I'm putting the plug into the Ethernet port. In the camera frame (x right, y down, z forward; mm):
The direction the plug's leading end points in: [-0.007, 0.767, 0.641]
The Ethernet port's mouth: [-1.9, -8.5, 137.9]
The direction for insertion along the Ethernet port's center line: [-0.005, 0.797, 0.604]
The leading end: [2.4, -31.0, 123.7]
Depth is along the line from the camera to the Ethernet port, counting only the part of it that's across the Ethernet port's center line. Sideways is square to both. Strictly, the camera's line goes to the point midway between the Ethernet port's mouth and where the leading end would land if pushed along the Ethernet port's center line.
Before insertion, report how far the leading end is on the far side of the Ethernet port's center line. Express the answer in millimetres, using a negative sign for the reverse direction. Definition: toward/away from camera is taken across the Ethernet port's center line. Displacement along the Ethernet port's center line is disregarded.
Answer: +2
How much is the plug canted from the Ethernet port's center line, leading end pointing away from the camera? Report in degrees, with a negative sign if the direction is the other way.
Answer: +3
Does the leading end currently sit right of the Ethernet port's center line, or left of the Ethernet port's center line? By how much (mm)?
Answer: Right, 4 mm
